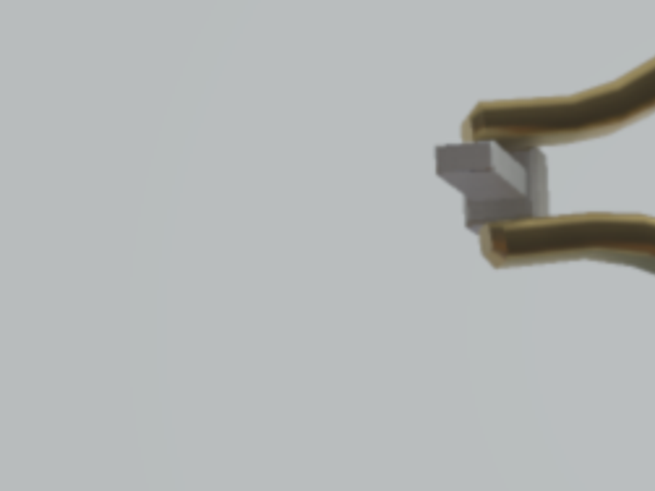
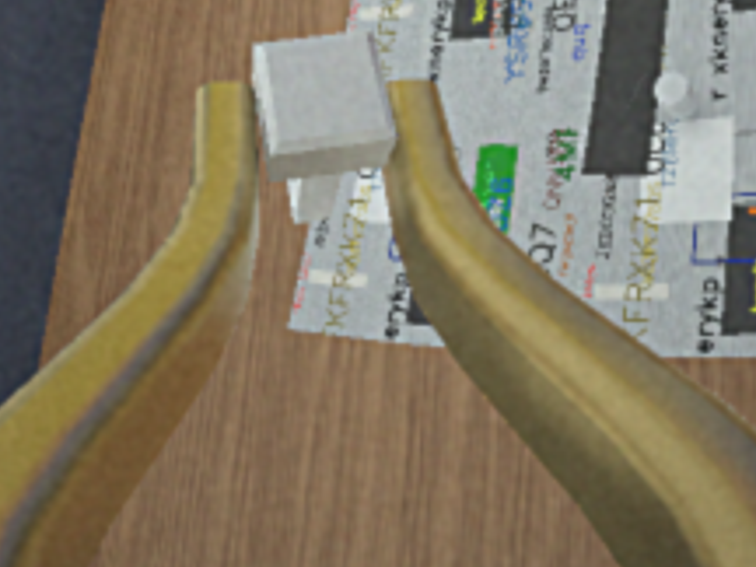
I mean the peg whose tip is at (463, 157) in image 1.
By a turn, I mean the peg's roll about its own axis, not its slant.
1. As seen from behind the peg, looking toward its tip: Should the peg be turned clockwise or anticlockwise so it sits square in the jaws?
Clockwise
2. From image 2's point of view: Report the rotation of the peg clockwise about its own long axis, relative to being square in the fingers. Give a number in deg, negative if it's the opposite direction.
-7
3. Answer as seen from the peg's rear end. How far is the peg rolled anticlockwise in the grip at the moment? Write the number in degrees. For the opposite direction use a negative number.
7
